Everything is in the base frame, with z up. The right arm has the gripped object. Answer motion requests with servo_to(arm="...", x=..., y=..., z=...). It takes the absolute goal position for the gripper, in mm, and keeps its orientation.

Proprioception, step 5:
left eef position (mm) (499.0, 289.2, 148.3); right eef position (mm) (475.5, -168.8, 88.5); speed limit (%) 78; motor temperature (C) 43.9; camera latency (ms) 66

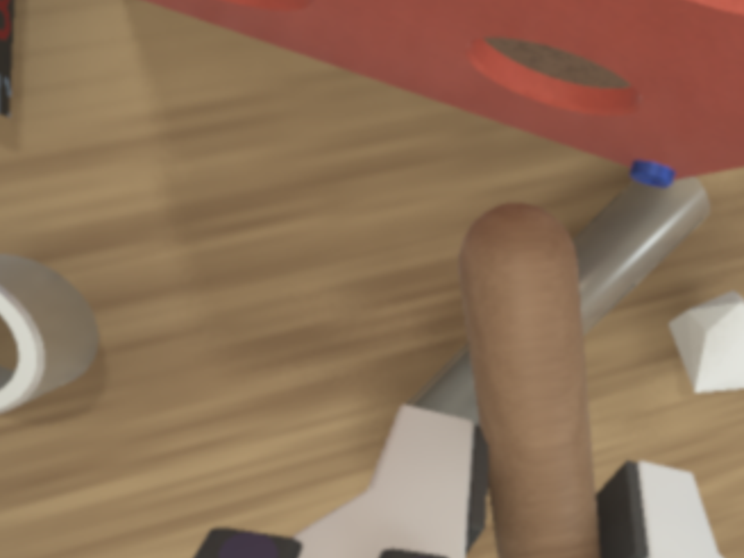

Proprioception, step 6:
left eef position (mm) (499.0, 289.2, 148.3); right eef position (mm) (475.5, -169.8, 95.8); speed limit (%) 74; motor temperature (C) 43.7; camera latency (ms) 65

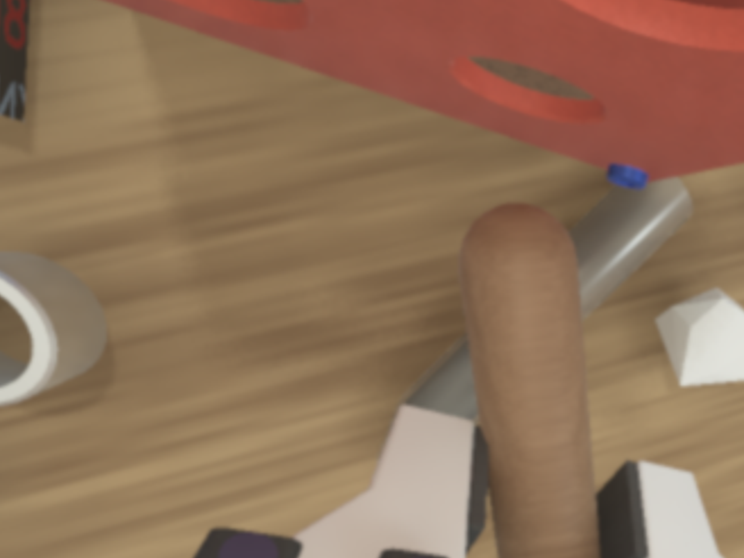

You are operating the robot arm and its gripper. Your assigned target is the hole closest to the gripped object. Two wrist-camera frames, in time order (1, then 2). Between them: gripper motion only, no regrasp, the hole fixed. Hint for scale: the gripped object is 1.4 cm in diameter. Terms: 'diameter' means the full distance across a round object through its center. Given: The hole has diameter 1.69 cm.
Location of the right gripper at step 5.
(475.5, -168.8, 88.5)
